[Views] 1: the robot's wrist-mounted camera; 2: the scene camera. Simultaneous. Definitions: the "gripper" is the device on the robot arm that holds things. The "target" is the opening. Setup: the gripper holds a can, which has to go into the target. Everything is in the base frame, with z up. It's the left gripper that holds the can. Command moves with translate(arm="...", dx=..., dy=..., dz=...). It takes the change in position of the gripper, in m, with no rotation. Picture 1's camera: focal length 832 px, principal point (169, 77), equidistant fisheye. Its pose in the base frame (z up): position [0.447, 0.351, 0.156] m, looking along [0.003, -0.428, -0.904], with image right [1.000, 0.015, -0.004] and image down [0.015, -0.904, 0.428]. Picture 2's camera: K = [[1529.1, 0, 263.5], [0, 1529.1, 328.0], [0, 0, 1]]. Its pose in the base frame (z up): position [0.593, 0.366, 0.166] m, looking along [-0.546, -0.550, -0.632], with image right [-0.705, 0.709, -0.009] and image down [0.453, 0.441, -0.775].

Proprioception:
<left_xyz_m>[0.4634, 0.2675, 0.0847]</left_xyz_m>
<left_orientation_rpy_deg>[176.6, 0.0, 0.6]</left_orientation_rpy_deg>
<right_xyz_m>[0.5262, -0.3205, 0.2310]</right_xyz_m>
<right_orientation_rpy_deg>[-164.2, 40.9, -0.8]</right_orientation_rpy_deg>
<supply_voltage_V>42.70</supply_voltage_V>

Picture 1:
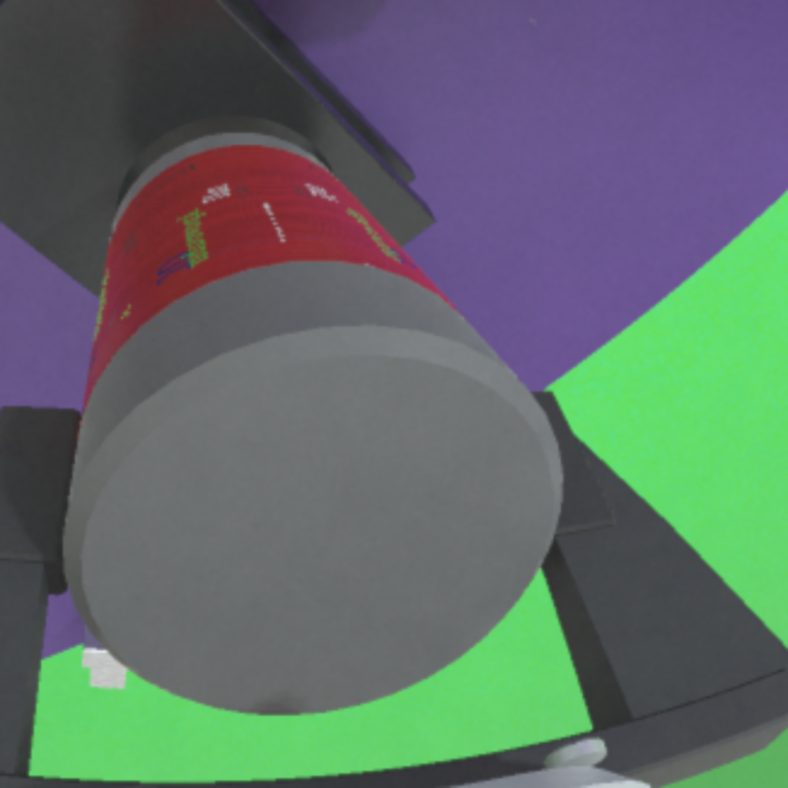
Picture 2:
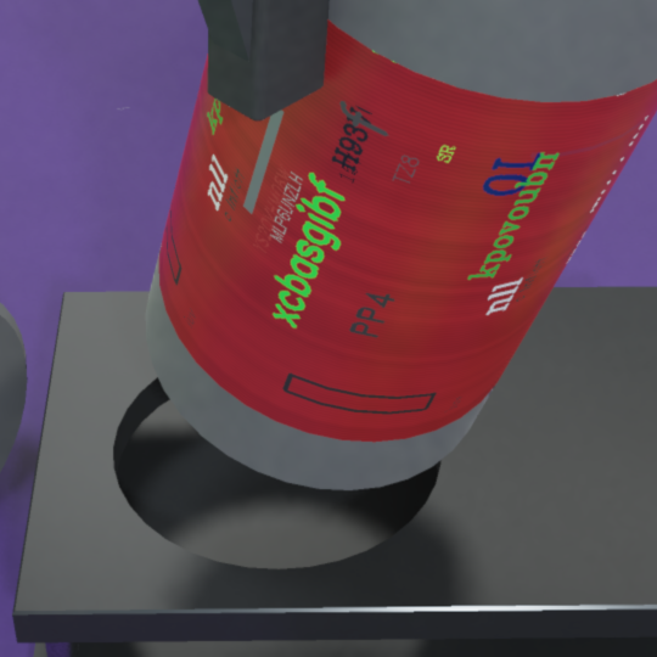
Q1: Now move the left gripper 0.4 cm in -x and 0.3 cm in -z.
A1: translate(arm="left", dx=-0.0040, dy=0.0000, dz=-0.0030)

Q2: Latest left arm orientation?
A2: [176.6, 0.0, 0.6]

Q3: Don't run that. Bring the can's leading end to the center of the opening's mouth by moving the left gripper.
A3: translate(arm="left", dx=0.0006, dy=-0.0077, dz=-0.0255)
